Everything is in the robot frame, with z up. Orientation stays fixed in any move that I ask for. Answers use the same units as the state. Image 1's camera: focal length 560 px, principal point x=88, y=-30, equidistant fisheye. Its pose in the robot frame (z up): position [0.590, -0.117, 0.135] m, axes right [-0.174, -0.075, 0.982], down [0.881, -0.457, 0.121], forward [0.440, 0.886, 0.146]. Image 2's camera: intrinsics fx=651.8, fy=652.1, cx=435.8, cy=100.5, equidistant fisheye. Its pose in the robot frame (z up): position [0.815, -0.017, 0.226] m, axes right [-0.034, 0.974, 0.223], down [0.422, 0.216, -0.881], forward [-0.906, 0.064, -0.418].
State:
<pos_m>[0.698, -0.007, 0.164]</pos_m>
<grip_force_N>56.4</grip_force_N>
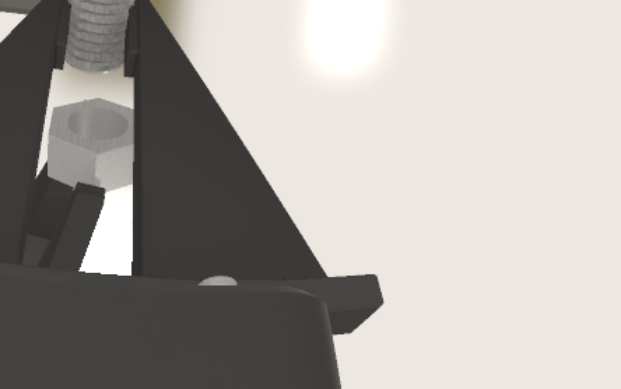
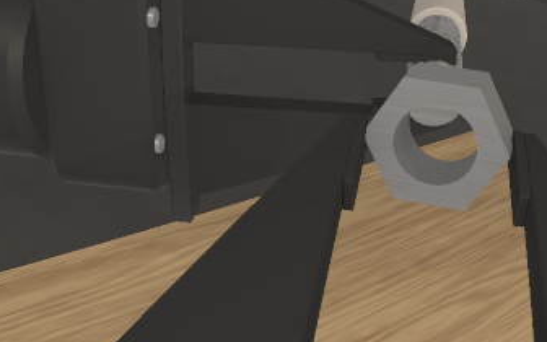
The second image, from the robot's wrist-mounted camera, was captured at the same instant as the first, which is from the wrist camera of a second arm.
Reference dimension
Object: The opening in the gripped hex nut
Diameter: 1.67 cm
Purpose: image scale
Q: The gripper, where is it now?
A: [0.698, -0.007, 0.164]
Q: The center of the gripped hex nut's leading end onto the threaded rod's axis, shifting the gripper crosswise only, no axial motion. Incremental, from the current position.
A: [0.000, -0.003, -0.004]
